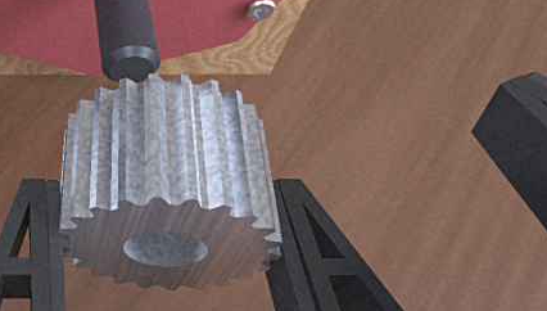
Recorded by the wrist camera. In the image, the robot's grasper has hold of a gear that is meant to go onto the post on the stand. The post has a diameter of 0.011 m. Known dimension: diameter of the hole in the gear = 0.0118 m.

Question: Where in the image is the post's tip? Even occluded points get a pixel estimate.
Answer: [131, 70]
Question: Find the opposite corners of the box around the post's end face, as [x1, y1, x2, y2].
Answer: [109, 56, 153, 84]
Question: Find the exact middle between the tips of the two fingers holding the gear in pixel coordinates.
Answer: [156, 191]
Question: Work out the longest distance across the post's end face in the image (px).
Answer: 44
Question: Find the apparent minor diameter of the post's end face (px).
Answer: 27
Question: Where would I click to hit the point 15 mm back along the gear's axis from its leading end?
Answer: [163, 218]
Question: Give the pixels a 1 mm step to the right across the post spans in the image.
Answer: 5.4
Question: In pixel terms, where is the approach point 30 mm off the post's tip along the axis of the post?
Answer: [154, 218]
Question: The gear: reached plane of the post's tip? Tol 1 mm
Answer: No
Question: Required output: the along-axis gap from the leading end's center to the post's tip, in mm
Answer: 17
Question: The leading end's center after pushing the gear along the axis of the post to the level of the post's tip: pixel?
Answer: [146, 53]
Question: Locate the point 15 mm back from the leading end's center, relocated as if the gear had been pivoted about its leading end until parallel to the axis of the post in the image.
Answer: [175, 218]
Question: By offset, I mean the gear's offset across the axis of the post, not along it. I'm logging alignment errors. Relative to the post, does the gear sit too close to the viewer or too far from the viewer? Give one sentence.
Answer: It sits too close to the viewer.
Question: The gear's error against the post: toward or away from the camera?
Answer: Toward
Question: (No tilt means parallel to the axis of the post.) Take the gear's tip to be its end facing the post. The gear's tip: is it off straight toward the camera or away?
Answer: Away, by 2°.
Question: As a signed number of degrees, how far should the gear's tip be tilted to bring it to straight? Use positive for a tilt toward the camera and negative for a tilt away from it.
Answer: +2°
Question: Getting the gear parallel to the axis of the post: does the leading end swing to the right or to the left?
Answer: Left
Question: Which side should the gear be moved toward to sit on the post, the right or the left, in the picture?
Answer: left
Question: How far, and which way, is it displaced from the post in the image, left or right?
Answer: 3 mm right
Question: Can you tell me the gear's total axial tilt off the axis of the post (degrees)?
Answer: 7
